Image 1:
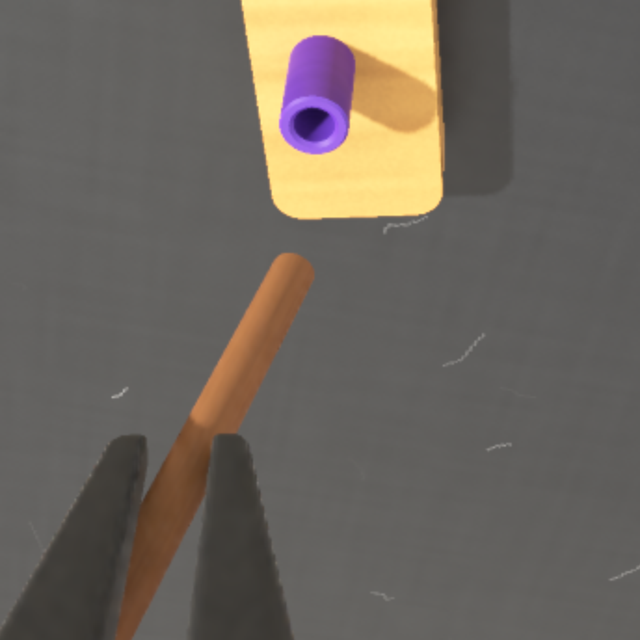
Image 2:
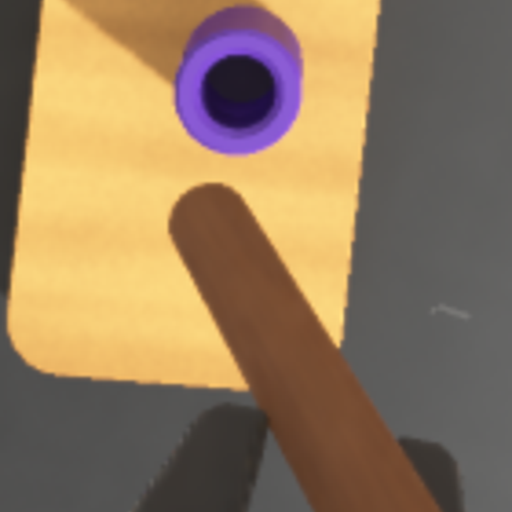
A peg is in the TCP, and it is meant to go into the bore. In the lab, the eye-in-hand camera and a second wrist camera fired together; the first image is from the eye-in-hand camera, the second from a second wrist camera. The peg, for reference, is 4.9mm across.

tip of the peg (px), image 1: (293, 271)
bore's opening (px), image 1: (313, 127)
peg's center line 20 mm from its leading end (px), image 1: (234, 382)
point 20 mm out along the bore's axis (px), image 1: (301, 224)
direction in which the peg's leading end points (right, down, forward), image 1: [0.26, -0.61, 0.75]
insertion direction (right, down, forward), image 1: [0.05, -0.69, 0.73]
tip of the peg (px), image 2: (209, 222)
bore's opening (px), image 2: (237, 92)
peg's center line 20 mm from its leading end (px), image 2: (270, 328)
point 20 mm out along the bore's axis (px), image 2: (230, 136)
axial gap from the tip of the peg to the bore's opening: 33 mm
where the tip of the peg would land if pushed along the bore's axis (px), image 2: (224, 137)
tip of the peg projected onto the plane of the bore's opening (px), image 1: (315, 106)
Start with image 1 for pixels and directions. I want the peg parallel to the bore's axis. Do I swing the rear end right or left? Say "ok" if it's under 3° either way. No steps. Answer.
right
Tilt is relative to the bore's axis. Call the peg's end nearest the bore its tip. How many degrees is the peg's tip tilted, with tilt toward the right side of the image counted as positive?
12.8°
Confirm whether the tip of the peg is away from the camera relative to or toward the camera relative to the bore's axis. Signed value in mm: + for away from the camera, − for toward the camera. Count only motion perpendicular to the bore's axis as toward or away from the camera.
-3
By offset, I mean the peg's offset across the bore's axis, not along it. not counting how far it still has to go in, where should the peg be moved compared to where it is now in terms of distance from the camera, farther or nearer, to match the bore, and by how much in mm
farther, 3 mm
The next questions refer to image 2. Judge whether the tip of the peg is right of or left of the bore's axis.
left
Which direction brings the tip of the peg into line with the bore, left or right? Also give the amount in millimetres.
right, 1 mm
